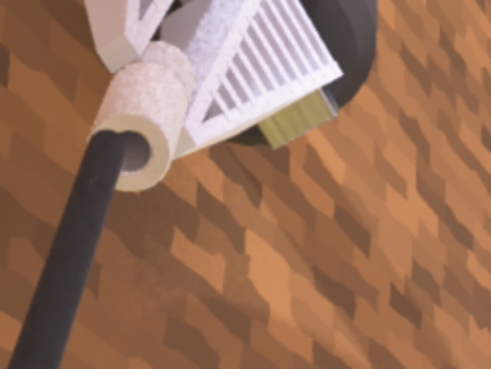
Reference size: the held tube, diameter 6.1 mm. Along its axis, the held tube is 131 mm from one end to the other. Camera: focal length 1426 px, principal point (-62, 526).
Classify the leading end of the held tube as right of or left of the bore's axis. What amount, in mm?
3.5 mm left
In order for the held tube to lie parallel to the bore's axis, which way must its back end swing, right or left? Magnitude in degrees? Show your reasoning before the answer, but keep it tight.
Tip at (107, 147)
50 mm back along its center line: (50, 317)
If it were straight, that would be at (43, 312)
The difference has a component of 7.6 px right
At about 7.73 px/mm, that's 7.6 / 7.73 = 1.0 mm
Its back end leans asin(1.0 / 50) = 1° that way, so its tip points left
Answer: 1 degree left
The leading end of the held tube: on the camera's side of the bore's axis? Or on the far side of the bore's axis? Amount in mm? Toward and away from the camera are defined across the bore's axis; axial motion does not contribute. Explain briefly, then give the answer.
Tip at (107, 147), bore at (128, 152)
Gap along the axis ≈ 12.6 mm
Pushed straight in, it lands at (119, 114)
Its miss has a component of 33.1 px towards the camera
Scale that way ≈ 5.79 px/mm
Offset = 33.1 / 5.79 = 5.7 mm
Answer: 5.7 mm to the camera's side
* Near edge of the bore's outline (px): (135, 133)
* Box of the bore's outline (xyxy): [106, 131, 150, 173]
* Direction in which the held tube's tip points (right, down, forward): [0.23, -0.63, 0.74]
